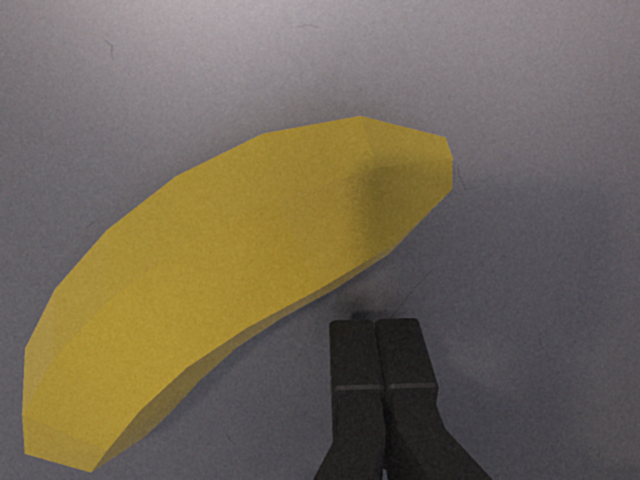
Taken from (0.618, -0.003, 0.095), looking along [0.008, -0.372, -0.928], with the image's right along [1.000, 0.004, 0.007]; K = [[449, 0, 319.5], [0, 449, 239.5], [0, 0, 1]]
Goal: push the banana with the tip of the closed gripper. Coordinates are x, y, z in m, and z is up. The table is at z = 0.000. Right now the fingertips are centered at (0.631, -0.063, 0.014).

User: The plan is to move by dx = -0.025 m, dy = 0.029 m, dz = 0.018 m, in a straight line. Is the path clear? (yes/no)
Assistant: no

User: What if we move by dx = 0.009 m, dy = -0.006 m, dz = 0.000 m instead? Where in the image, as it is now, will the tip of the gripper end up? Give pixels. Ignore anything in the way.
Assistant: (411, 384)
